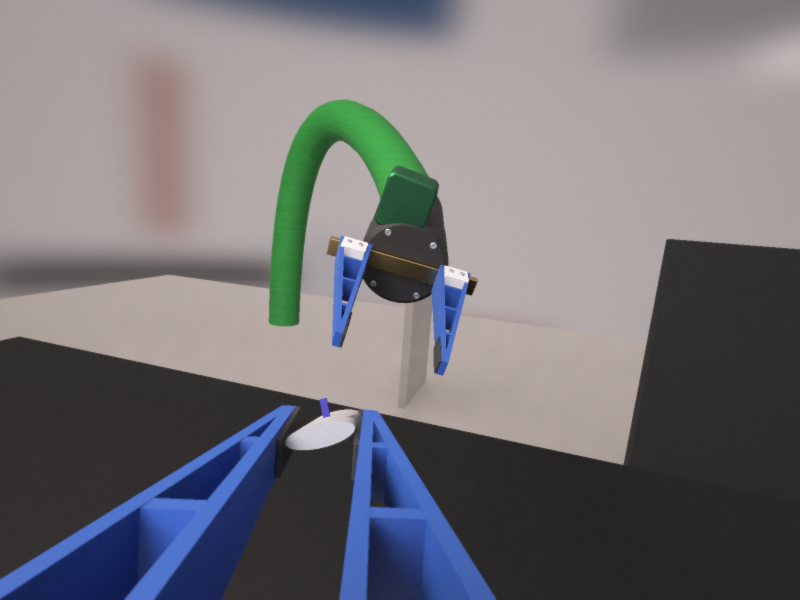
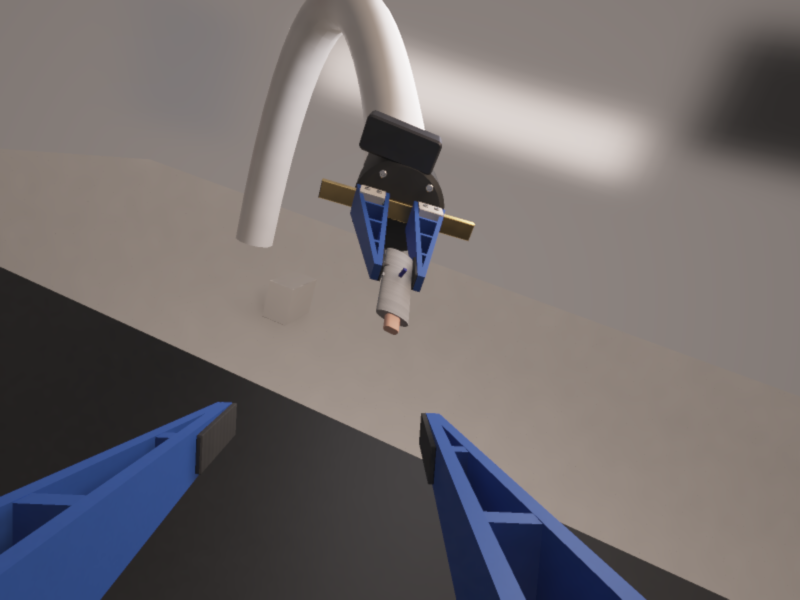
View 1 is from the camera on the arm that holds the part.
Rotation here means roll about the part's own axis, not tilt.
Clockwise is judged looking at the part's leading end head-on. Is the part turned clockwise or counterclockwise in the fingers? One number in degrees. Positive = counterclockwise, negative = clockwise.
-16
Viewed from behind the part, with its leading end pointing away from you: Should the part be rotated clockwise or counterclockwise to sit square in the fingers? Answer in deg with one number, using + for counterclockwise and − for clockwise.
-16
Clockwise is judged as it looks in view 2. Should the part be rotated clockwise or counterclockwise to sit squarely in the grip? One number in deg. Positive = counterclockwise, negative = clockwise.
16
